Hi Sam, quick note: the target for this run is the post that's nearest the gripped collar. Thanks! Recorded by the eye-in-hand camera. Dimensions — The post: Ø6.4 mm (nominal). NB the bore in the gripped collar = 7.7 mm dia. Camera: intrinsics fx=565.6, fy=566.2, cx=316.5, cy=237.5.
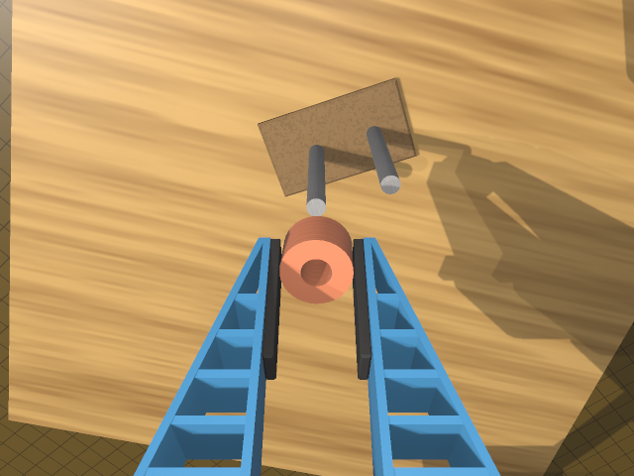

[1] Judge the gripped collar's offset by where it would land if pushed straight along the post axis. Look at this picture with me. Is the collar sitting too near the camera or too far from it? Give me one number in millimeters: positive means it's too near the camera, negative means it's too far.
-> +3.9 mm
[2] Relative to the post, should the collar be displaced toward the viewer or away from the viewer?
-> Away from the viewer
